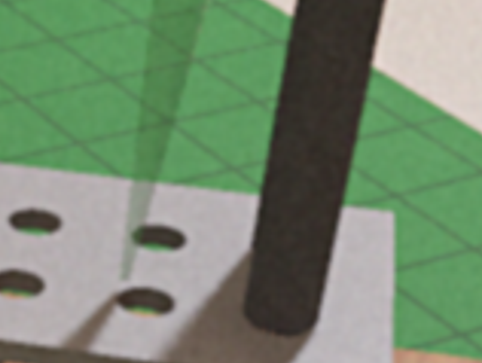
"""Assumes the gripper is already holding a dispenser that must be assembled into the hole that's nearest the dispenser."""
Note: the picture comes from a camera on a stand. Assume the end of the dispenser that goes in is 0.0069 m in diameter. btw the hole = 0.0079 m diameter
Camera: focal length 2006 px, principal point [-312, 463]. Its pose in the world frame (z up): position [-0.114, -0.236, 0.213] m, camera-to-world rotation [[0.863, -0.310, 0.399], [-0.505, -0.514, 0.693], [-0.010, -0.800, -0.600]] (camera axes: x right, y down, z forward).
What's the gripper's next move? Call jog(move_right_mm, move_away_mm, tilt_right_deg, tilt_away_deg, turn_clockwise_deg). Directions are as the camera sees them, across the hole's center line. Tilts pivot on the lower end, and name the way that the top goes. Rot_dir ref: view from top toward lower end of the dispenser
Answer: jog(3.3, -2.4, -3, -1, 0)
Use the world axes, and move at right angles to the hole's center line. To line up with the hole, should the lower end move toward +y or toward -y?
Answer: -y
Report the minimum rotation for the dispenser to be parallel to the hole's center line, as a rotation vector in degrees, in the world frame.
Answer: [-1, -3, 0]
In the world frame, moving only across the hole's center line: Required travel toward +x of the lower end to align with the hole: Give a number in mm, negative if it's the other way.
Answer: 0.6
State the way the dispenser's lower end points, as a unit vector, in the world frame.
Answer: [-0.05, 0.02, -1.00]
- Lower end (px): [124, 278]
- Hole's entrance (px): [146, 301]
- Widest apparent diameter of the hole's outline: 60 px
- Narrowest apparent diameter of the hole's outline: 31 px
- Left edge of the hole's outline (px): [116, 298]
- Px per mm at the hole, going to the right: 7.6
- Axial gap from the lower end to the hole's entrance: 1.8 mm
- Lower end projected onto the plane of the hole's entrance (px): [123, 289]
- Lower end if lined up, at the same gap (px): [147, 290]
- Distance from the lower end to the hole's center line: 4.1 mm
